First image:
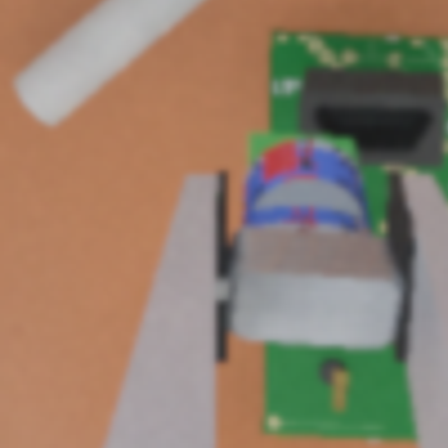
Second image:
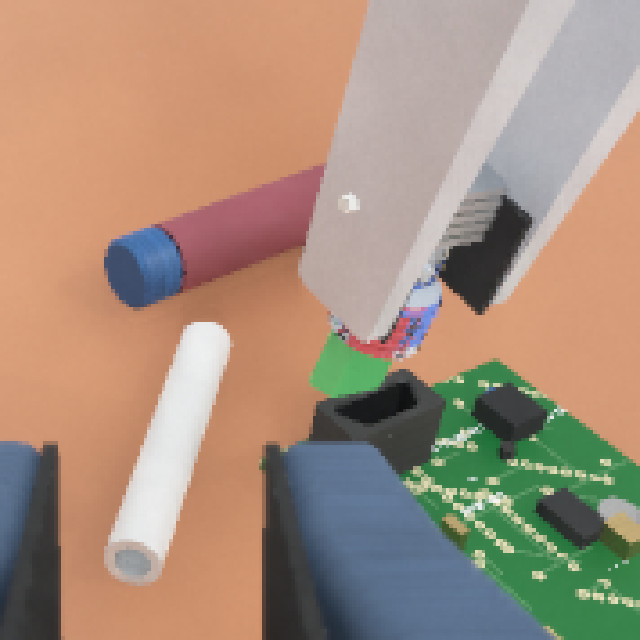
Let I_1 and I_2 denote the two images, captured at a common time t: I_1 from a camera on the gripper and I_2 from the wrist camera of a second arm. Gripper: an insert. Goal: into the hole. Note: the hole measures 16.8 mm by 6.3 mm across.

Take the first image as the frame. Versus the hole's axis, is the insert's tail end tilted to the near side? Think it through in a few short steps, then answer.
Leading end at [299, 148]
30 mm back along its center line: [309, 253]
If it were straight, that would be at [283, 223]
The difference has a component of 27.9 px to the far side
At about 7.51 px/mm, that's 27.9 / 7.51 = 3.7 mm
Its tail end leans asin(3.7 / 30) = 7° that way, so its leading end points to the near side
Final answer: No

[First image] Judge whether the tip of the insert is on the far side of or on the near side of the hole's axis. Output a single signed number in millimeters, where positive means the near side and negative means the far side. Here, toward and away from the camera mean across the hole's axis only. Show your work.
The first image: leading end at [299, 148], hole at [372, 130]
The second image: leading end at [348, 384], hole at [381, 402]
Let g be the gap along the axis, d the offset away from the first image's camera, and s the offset to the right in the first image
s ≈ -10.0 mm
In the first image it looks 3.3 mm out along the axis: 0.29 g + 0.95 d + 0.07 s = 3.3
In the second image it looks 1.7 mm out along the axis: 0.79 g - 0.44 d + 0.43 s = 1.7
Solving: g = 8.5 mm, d = 1.6 mm
Final answer: -1.6

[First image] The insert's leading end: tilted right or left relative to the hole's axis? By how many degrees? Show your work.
Leading end at [299, 148]
30 mm back along its center line: [309, 253]
If it were straight, that would be at [283, 223]
The difference has a component of 30.2 px right
At about 8.07 px/mm, that's 30.2 / 8.07 = 3.7 mm
Its tail end leans asin(3.7 / 30) = 7° that way, so its leading end points left
Final answer: 7° left
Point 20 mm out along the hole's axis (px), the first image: [368, 174]
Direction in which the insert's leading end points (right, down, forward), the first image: [0.00, -0.43, 0.90]
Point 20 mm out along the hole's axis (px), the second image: [403, 310]
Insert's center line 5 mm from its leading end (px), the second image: [358, 362]
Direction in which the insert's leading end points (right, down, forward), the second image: [-0.23, 0.74, 0.63]
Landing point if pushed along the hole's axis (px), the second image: [340, 423]
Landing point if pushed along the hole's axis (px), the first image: [303, 131]
